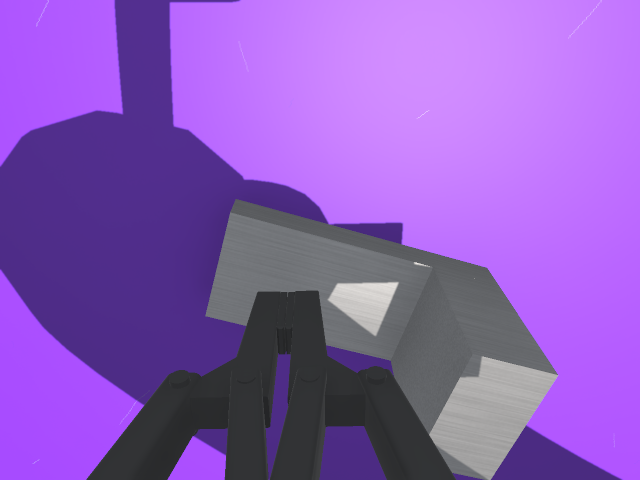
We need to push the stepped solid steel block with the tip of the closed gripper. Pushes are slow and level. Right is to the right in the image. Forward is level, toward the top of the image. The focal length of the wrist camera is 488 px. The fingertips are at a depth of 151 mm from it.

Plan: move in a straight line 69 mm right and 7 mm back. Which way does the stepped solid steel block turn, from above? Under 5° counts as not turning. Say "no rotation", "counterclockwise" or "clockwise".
clockwise

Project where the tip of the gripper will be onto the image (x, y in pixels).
(508, 321)
